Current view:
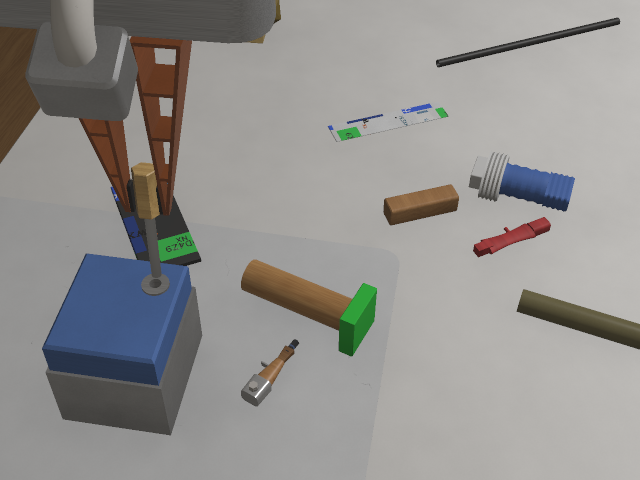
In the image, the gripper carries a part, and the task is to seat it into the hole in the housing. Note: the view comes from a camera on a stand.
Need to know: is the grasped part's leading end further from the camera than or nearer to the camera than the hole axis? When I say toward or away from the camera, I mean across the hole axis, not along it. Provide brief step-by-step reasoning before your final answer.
Leading end at [156, 274], hole at [155, 283]
Gap along the axis ≈ 2.2 mm
Pushed straight in, it lands at [157, 277]
Its miss has a component of 5.5 px further from the camera
Scale that way ≈ 1.42 px/mm
Offset = 5.5 / 1.42 = 3.9 mm
Answer: Further

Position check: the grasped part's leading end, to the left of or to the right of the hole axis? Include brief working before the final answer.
Leading end at [156, 274], hole at [155, 283]
Gap along the axis ≈ 2.2 mm
Pushed straight in, it lands at [157, 277]
Its miss has a component of 2.9 px to the right
Scale that way ≈ 1.94 px/mm
Offset = 2.9 / 1.94 = 1.5 mm
Answer: Right

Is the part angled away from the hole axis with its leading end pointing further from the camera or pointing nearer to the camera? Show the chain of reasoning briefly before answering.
If it were straight, the part would be seen about 42° from end-on
It's seen about 50° from end-on
Its top leans 50 - 42 = 8° further from the camera, so its leading end points nearer to the camera
Answer: Nearer

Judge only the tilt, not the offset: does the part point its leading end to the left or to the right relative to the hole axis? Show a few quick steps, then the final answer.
Leading end at [156, 274]
50 mm back along its center line: [147, 197]
If it were straight, that would be at [143, 206]
The difference has a component of 4.9 px to the right
At about 2.09 px/mm, that's 4.9 / 2.09 = 2.3 mm
Its top leans asin(2.3 / 50) = 3° that way, so its leading end points to the left
Answer: Left
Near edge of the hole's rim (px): [156, 287]
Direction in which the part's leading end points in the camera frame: [-0.02, 0.78, 0.62]
